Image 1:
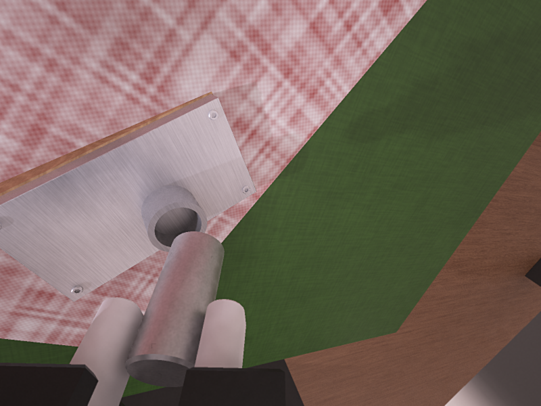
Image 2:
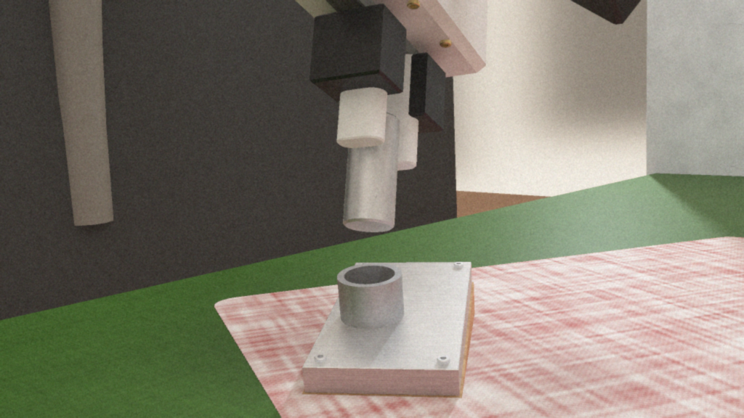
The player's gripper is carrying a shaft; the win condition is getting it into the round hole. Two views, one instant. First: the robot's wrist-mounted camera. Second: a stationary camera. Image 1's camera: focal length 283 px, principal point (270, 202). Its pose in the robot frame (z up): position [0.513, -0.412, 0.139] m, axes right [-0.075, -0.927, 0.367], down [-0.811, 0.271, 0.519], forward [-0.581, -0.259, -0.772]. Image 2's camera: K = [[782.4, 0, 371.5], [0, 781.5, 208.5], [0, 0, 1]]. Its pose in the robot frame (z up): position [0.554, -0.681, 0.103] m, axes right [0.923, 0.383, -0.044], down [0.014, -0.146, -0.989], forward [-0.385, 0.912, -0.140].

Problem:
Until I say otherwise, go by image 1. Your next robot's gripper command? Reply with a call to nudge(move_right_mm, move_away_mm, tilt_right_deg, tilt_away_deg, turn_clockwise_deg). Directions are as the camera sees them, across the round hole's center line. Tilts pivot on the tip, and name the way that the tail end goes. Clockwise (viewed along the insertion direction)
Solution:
nudge(-3.4, 2.0, 32, -1, 0)
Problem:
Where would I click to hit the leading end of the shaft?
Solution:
(199, 248)
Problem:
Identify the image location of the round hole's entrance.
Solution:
(179, 227)
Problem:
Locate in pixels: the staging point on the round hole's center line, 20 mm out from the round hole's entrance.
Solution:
(192, 254)
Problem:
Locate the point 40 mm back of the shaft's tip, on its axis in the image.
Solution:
(167, 358)
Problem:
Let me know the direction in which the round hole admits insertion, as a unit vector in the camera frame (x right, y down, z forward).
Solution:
[-0.49, -0.45, 0.75]
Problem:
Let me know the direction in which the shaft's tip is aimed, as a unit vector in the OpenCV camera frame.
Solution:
[0.02, -0.63, 0.78]
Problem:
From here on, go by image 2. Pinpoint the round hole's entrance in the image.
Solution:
(369, 274)
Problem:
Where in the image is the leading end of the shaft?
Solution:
(368, 226)
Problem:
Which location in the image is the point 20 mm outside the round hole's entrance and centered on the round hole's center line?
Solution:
(365, 226)
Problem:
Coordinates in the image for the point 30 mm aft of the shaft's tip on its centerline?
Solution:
(373, 152)
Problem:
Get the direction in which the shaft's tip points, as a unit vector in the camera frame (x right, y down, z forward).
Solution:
[-0.06, 0.97, -0.25]
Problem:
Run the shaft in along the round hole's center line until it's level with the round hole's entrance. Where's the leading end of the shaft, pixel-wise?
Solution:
(372, 277)
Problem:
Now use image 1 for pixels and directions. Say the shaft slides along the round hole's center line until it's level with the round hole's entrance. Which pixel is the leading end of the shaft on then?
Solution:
(184, 221)
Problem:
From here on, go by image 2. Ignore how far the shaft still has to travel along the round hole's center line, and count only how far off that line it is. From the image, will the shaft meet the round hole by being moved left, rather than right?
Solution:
Yes
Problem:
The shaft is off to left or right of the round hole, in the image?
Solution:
Right
